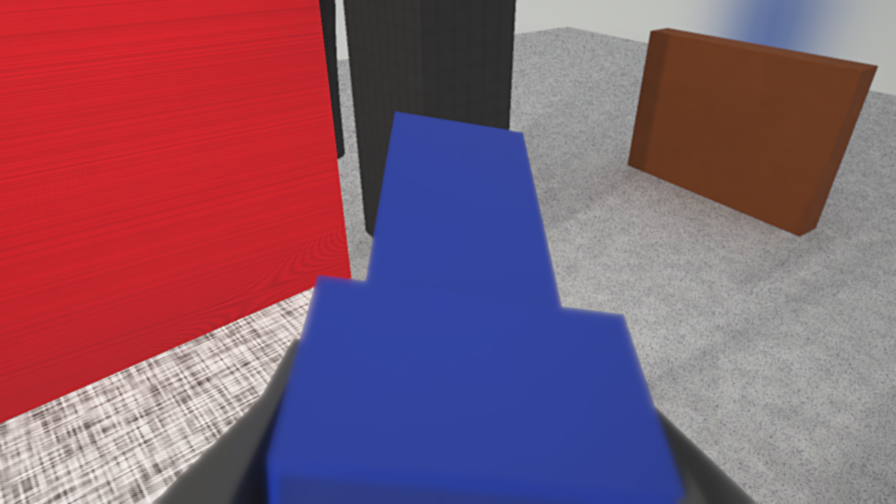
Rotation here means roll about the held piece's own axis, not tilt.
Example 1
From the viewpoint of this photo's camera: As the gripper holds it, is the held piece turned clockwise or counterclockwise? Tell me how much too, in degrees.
10 degrees clockwise
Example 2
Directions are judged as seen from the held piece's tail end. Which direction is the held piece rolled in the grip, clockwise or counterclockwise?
clockwise
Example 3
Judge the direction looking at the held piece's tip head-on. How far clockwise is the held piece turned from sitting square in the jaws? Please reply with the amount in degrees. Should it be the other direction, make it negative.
-10
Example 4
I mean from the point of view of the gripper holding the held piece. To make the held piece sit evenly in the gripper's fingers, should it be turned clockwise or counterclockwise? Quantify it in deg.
10 degrees counterclockwise
